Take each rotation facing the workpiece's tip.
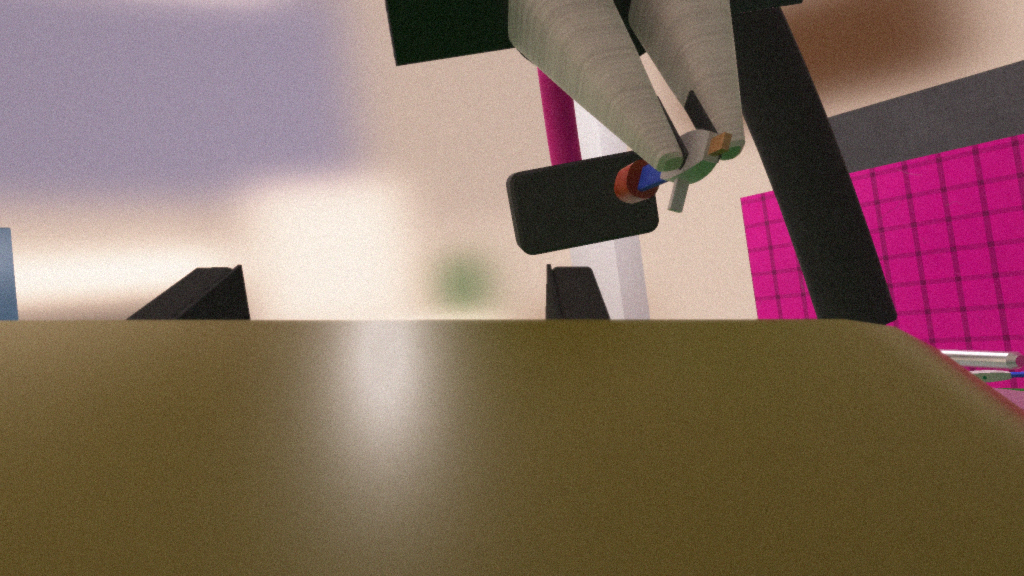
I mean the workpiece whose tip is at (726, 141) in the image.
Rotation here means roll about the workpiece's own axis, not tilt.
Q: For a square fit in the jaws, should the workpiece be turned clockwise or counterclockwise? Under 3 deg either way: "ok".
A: counterclockwise
